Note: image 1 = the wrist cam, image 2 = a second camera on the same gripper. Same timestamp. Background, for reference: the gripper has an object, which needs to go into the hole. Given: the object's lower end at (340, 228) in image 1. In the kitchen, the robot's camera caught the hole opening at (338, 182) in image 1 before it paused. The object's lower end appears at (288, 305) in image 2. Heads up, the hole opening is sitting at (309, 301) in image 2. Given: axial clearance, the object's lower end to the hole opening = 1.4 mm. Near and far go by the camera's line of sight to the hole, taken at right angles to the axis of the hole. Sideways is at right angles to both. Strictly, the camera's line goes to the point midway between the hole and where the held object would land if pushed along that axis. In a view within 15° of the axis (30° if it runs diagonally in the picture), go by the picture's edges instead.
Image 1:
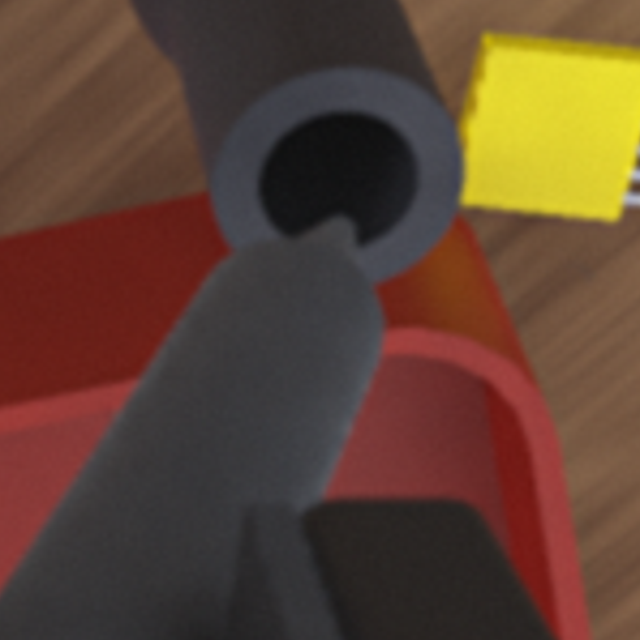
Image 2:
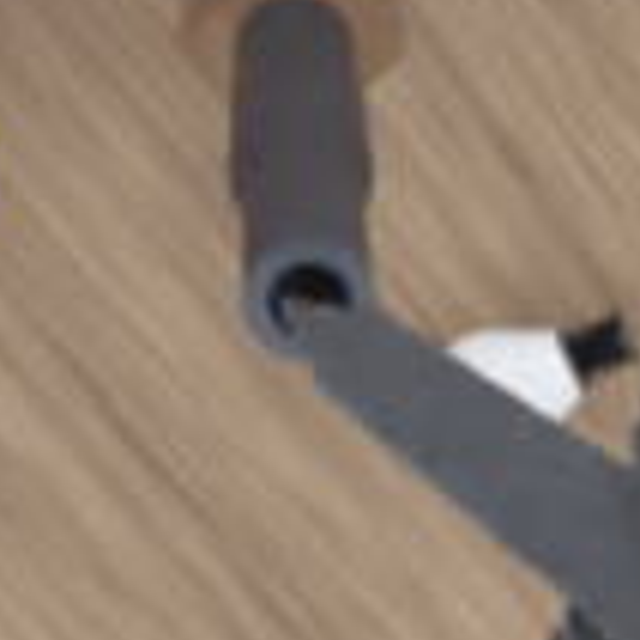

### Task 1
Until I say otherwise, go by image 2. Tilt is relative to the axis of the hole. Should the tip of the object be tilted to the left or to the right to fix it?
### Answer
The tip should be tilted to the right.
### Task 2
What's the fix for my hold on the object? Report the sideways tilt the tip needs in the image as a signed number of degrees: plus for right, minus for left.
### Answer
16°
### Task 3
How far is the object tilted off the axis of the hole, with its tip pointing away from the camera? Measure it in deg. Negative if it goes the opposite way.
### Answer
+13
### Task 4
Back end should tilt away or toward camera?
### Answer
away
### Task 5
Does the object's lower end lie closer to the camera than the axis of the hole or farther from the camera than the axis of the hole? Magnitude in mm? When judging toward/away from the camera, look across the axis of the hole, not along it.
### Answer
0 mm
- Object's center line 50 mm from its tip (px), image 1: (188, 514)
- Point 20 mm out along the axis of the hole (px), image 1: (401, 364)
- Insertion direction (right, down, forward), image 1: [0.08, -0.49, 0.87]
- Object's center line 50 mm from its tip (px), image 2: (492, 455)
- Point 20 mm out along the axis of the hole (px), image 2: (316, 403)
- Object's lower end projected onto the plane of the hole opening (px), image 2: (288, 299)
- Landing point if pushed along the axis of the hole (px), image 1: (336, 217)
